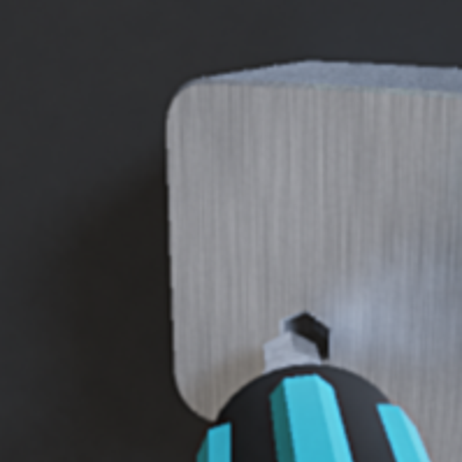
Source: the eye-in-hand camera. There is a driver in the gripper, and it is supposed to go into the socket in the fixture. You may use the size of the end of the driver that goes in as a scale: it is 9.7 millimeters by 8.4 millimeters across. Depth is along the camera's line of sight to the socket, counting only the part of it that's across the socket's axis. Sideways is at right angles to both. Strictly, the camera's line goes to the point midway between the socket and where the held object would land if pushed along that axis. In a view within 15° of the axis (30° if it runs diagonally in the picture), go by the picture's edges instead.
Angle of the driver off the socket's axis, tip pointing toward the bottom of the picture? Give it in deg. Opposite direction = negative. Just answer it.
-21
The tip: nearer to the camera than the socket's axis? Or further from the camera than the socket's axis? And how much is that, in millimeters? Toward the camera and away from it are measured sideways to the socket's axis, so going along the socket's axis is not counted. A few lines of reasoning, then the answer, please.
Tip at [288, 357], socket at [305, 340]
Gap along the axis ≈ 5.5 mm
Pushed straight in, it lands at [304, 346]
Its miss has a component of 3.6 px further from the camera
Scale that way ≈ 4.96 px/mm
Offset = 3.6 / 4.96 = 0.7 mm
=> further, 0.7 mm
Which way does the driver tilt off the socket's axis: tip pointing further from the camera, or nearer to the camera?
further
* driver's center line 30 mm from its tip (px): [304, 443]
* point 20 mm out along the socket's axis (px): [242, 383]
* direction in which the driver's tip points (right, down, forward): [0.00, -0.27, 0.96]
